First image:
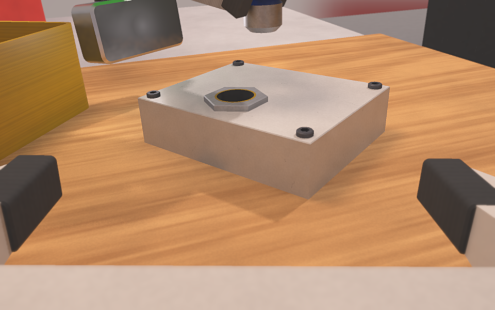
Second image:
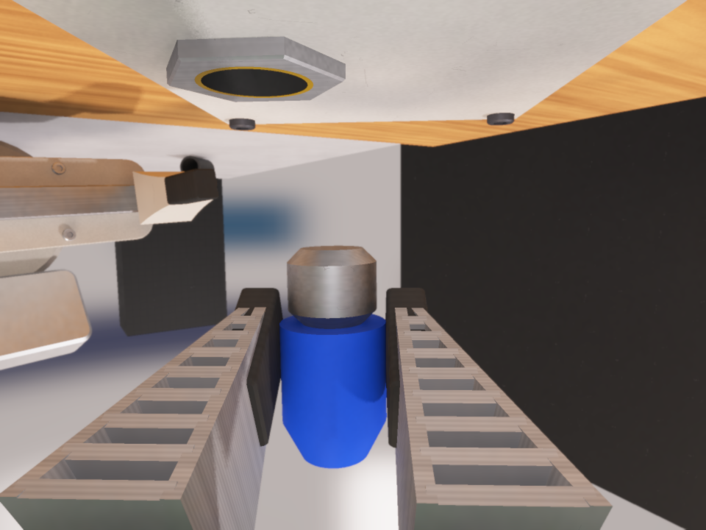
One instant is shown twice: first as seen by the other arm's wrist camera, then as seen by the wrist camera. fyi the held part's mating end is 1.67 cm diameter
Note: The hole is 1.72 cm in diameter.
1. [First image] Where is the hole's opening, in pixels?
(235, 95)

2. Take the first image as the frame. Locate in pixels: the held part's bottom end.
(263, 30)

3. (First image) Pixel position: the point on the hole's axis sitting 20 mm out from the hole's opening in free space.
(233, 51)

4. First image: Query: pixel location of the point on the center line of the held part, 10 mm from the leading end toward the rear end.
(262, 6)

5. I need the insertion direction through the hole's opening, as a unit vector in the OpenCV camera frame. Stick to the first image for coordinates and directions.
[0.04, 0.89, 0.45]

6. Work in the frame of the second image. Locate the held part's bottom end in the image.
(331, 247)

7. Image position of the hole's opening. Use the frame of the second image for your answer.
(255, 83)

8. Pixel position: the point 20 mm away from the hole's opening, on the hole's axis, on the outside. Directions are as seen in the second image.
(259, 206)

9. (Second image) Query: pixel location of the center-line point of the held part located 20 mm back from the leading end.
(333, 352)

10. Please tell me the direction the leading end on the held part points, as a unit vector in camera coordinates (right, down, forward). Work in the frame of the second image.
[-0.01, -0.99, -0.11]

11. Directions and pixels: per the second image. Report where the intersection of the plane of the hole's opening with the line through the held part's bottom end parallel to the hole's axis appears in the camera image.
(329, 94)

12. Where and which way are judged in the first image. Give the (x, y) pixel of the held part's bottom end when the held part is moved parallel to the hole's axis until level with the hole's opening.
(264, 91)

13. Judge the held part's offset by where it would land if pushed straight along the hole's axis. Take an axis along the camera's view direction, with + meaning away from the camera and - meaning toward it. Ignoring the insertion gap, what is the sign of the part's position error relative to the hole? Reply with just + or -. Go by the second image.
+

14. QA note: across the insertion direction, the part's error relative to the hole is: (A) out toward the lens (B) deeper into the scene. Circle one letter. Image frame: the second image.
B

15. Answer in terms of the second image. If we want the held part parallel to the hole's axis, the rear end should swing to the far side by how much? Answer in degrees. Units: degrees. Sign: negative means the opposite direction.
0

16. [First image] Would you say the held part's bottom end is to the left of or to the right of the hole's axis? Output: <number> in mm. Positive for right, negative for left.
13.4
